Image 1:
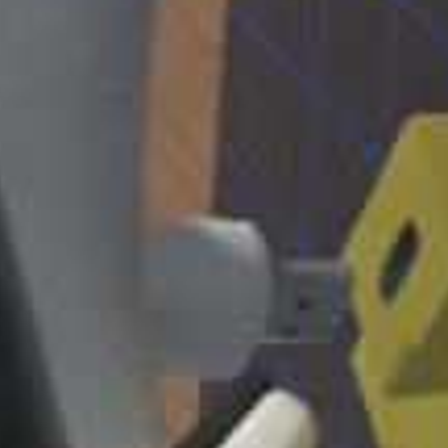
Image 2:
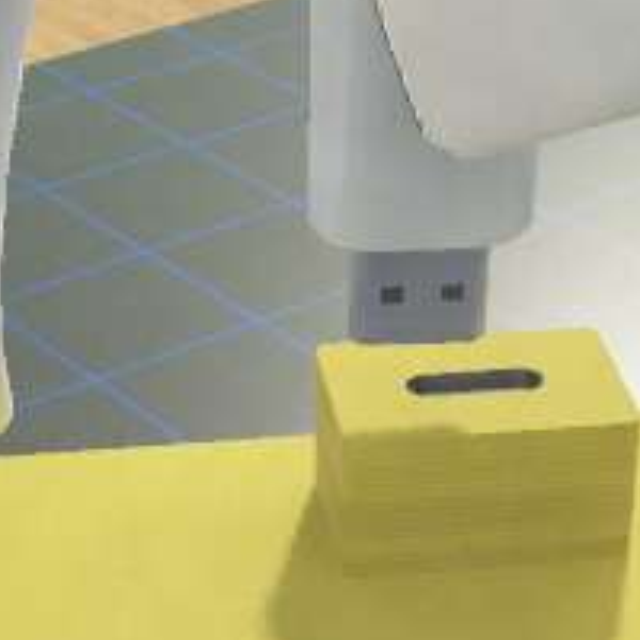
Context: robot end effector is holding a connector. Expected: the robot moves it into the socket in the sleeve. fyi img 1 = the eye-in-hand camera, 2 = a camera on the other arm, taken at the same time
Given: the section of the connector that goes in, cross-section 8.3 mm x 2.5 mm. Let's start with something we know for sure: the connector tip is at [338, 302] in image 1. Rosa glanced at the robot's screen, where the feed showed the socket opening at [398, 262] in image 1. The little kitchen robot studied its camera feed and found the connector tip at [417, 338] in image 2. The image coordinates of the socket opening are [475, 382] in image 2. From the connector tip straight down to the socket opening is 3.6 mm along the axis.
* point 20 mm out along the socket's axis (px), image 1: [126, 286]
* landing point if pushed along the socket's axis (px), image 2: [415, 390]
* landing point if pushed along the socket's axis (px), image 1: [384, 298]
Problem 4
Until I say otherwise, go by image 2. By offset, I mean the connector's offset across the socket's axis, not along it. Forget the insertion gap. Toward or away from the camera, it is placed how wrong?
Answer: Too much toward the camera
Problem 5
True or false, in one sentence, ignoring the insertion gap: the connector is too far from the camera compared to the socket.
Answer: False, it is not too far from the camera.
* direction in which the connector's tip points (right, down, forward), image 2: [-0.01, 0.89, 0.45]
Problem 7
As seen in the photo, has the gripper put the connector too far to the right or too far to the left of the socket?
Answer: It has put it too far to the left.
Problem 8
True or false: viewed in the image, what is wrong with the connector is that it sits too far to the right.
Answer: False
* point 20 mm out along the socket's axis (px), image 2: [490, 76]
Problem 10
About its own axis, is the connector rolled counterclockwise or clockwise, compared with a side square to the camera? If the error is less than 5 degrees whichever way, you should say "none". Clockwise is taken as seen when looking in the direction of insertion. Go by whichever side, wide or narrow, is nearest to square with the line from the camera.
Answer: counterclockwise
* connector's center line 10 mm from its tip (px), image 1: [203, 301]
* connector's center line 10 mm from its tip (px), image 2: [422, 179]
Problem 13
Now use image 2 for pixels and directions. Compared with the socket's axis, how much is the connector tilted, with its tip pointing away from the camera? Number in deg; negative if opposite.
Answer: -6
